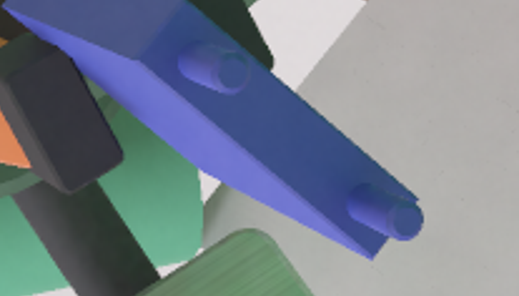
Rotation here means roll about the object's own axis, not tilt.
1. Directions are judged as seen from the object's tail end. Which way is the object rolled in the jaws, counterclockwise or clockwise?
clockwise
